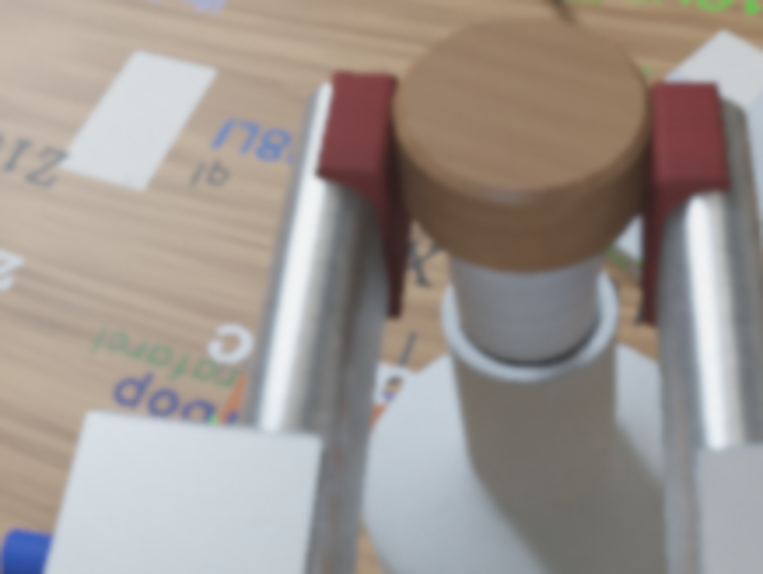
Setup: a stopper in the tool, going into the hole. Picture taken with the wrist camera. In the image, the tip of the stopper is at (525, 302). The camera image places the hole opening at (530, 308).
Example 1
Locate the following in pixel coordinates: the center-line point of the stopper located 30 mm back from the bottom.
(524, 136)
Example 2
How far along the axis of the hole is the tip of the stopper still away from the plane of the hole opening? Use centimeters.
0.95 cm
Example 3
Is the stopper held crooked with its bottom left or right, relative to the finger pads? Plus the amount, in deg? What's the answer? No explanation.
0 degrees
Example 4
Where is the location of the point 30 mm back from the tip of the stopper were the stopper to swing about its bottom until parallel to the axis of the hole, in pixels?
(513, 136)
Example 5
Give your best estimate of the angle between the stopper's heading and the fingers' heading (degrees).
90 degrees
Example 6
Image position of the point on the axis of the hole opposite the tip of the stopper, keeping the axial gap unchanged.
(527, 265)
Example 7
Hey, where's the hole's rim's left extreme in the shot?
(456, 312)
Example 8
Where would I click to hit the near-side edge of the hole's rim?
(534, 369)
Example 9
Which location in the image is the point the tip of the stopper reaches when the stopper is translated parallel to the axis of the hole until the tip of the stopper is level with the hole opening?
(528, 344)
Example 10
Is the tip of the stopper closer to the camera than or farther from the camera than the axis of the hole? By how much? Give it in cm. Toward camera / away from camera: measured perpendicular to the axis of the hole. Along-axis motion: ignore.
closer, 0.55 cm
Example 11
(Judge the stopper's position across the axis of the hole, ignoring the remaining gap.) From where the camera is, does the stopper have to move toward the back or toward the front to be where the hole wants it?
back
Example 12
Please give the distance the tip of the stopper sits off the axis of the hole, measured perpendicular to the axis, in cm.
0.55 cm
